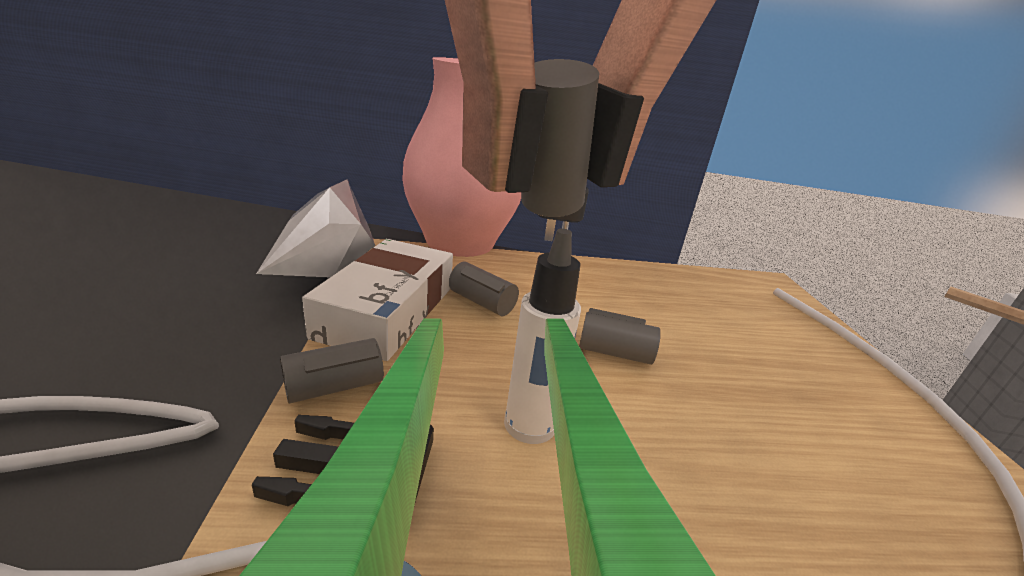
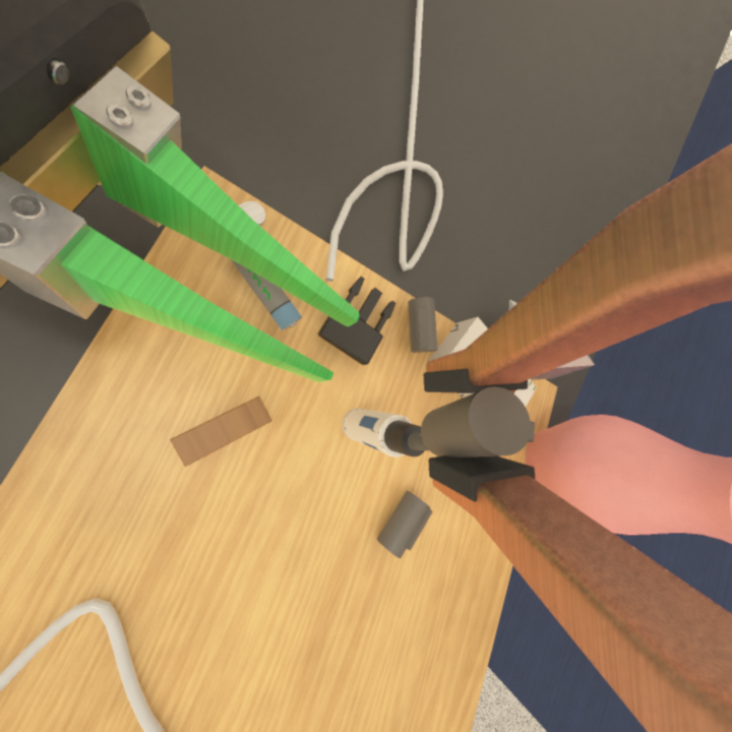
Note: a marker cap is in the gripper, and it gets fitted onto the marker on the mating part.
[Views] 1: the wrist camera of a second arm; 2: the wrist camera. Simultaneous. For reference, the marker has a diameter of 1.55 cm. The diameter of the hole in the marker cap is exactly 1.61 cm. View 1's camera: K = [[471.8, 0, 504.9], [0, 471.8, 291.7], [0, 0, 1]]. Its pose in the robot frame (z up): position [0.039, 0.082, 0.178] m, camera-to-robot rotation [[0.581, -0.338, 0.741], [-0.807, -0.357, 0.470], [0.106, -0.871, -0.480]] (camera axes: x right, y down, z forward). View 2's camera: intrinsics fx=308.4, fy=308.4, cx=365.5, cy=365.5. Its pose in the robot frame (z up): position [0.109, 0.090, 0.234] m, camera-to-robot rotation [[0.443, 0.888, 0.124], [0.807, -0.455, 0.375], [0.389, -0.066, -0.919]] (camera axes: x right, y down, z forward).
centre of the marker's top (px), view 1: x=564, y=231
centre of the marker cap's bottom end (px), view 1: x=552, y=199
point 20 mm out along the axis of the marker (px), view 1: x=575, y=167
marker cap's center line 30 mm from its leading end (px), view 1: x=558, y=96
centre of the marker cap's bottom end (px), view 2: x=443, y=432
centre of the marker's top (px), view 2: x=428, y=445
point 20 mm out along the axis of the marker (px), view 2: x=461, y=454
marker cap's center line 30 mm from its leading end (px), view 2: x=488, y=422
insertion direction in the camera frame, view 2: [-0.39, 0.07, 0.92]
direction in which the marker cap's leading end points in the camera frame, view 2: [-0.19, 0.29, 0.94]
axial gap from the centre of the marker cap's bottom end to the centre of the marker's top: 11 mm
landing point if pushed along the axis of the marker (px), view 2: x=427, y=428
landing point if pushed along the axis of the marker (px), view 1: x=547, y=233
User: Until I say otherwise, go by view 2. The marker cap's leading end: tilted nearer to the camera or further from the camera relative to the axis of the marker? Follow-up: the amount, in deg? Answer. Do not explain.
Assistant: further, 14°
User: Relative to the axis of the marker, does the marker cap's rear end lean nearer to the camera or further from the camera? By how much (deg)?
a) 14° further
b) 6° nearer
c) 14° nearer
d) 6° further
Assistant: c
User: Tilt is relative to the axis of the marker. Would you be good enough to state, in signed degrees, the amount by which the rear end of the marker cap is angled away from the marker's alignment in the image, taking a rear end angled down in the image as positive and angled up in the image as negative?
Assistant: -10°
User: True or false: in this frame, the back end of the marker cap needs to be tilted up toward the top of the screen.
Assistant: False
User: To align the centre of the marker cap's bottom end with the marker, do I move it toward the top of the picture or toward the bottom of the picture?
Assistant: down
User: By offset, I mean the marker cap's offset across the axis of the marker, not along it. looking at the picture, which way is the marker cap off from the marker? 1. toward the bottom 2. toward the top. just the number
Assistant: 2
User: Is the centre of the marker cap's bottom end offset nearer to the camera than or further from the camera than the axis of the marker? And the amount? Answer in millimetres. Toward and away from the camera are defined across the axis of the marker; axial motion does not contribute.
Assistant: nearer, 2 mm
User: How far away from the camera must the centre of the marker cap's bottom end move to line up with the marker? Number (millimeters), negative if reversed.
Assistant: 2
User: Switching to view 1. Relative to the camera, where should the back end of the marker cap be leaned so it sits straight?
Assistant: Away from the camera
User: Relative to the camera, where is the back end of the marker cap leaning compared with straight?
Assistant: Toward the camera
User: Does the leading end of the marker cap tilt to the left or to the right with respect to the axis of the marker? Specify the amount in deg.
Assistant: right, 4°
